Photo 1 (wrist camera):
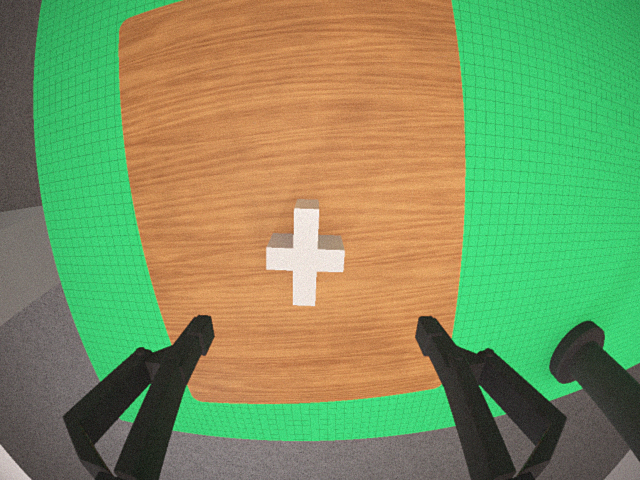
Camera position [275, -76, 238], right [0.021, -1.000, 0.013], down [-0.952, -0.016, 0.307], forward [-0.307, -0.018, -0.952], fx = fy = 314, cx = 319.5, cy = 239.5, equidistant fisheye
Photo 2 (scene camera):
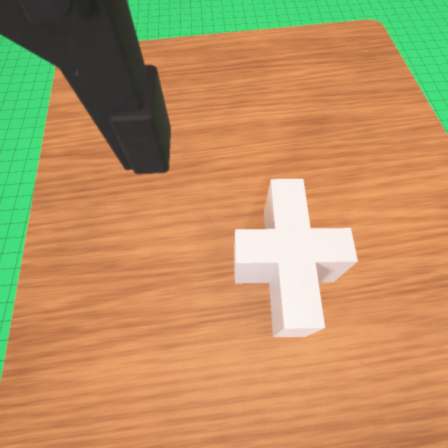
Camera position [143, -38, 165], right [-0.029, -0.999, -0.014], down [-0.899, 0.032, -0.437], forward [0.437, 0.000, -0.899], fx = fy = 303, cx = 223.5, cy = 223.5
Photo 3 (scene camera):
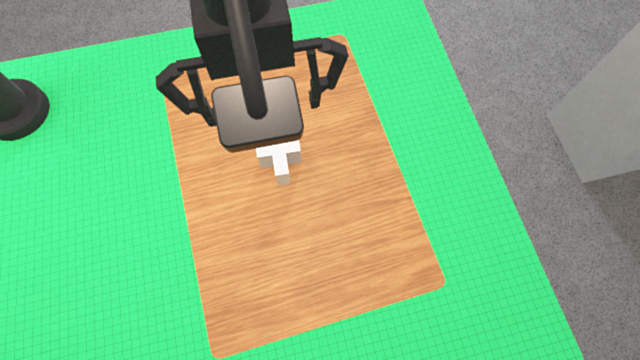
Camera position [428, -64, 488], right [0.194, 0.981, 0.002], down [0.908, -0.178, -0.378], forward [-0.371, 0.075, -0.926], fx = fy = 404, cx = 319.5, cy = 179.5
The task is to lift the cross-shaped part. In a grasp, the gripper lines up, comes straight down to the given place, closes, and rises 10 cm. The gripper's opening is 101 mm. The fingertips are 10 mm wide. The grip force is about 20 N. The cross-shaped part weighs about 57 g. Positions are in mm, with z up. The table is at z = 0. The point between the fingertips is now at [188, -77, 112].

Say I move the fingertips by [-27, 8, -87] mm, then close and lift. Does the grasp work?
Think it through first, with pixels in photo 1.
Open fingertips: [239, 293] and [369, 294]
Their height above the table: 25 mm
Way in: clear.
The fingers overlap it by 10 mm from their tips.
Width at the pads: 16 mm
Once gripped, the pads press on it head-on.
Weight: about 57 g
Center of mass: [305, 251], 34 mm horizontally from the middle of where it's gripped
The pads can hold that.
Answer: Yes

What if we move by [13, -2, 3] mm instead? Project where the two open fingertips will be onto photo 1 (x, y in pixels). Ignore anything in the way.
[212, 306] and [426, 306]

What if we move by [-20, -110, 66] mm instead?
[468, 457] and [622, 402]

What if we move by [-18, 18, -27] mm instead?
[202, 324] and [370, 327]

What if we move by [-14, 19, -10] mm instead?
[189, 334] and [372, 339]

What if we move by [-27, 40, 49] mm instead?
[117, 419] and [338, 445]

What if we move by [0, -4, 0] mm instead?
[221, 327] and [424, 326]

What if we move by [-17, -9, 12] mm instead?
[229, 370] and [434, 367]

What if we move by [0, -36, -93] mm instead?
[295, 259] and [425, 259]
